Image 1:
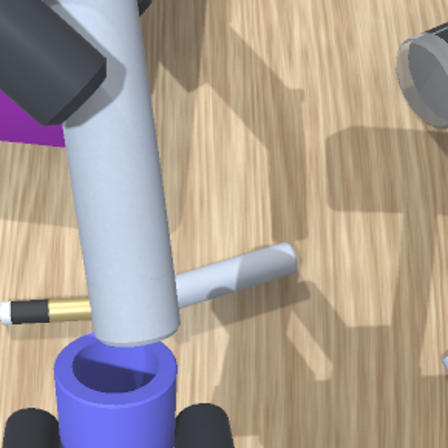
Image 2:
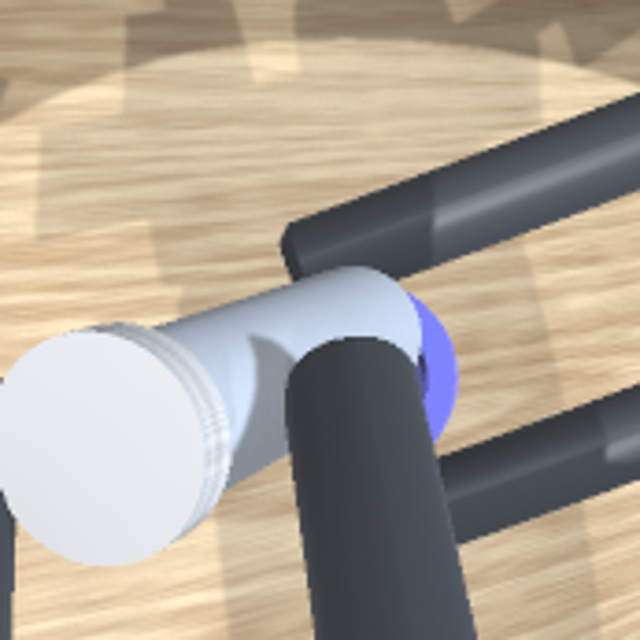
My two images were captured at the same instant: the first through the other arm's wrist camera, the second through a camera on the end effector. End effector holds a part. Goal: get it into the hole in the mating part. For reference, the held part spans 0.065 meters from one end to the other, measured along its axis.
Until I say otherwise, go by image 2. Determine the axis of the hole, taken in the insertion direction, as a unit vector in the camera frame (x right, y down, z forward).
[0.16, 0.21, 0.96]

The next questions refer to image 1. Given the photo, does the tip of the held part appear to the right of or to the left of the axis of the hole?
Right

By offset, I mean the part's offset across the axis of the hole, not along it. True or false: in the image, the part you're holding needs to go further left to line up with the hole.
True

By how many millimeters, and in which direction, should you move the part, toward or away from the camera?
1 mm away from the camera

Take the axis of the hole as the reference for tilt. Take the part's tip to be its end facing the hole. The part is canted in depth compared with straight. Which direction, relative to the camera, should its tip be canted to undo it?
Away from the camera

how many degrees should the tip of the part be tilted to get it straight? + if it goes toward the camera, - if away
-19°

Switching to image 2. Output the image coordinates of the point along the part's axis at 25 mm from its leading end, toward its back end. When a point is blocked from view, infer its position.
(278, 369)

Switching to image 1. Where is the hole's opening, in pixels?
(115, 364)

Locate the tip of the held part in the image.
(138, 333)

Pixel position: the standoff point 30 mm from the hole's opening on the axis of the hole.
(111, 216)

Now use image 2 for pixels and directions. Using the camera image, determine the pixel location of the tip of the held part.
(357, 333)

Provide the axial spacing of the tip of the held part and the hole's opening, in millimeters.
8

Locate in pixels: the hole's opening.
(358, 378)

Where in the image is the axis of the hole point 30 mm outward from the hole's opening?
(349, 359)

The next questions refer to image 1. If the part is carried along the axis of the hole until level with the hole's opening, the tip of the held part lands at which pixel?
(138, 369)

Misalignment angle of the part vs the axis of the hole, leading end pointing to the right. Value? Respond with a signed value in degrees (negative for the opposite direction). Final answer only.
7

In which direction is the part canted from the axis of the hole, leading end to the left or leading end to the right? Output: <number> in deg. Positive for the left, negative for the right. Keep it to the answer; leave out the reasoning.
-7

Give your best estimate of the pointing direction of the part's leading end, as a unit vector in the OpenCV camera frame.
[0.14, 0.96, 0.26]

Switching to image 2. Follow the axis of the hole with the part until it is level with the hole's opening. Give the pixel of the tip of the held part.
(359, 339)

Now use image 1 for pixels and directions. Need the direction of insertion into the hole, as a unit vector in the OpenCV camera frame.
[0.04, 0.83, 0.56]

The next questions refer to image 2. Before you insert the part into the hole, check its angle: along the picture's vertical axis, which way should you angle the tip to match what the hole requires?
Down

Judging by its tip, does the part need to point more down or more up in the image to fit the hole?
down
